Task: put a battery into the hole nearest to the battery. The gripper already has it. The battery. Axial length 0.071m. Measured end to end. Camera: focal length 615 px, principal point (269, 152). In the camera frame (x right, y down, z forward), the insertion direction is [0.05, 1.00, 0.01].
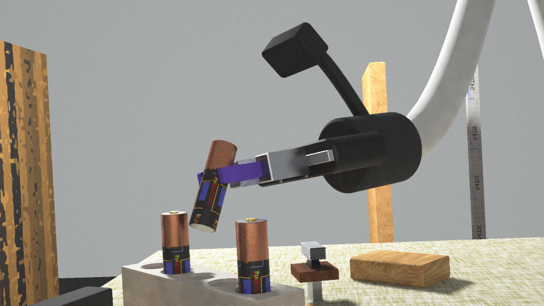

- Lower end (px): (202, 228)
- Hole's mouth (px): (200, 276)
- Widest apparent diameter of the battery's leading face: 28 px
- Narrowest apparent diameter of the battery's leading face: 7 px
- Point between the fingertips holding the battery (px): (209, 178)
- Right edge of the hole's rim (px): (215, 275)
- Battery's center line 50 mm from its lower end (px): (218, 168)
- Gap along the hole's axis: 34 mm
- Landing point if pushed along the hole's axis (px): (204, 273)
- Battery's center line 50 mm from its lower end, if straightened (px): (198, 162)
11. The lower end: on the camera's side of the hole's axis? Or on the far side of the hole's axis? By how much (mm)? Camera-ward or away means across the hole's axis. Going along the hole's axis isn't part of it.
Can't tell exactly from this view: somewhere between 6 mm to the far side and 22 mm to the far side. A closer look or another angle would help.
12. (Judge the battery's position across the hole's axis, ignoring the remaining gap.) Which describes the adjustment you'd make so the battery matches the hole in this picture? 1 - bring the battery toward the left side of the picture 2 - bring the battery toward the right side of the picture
1
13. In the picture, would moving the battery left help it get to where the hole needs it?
Yes
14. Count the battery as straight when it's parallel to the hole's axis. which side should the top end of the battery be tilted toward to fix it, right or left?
left
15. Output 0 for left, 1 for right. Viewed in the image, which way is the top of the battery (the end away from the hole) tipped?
1
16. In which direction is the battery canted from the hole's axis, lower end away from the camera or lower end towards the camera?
Towards
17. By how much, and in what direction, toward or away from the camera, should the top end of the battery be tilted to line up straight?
22° toward the camera
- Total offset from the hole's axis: 10 mm
